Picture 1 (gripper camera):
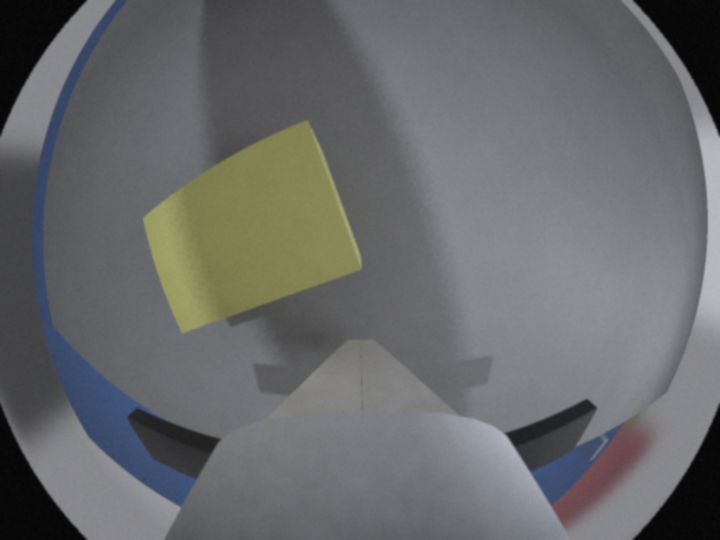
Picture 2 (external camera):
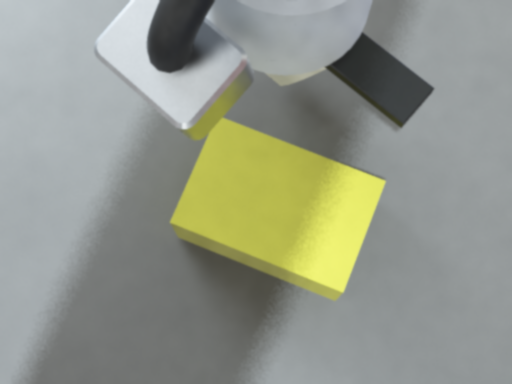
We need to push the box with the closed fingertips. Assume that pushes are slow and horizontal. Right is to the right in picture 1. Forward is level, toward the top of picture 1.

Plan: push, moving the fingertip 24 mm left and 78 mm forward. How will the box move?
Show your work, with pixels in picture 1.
The push goes from [360, 351] to [302, 172].
In picture 1, it goes mostly up.
The center of mass is at [248, 235]. Projected to the push's height, it's at [256, 234].
The push's line passes right of the center of mass.
Pushing up, right of the center of mass, turns it counterclockwise.
Answer: It slides, and turns counterclockwise by about 50° (seen from above).
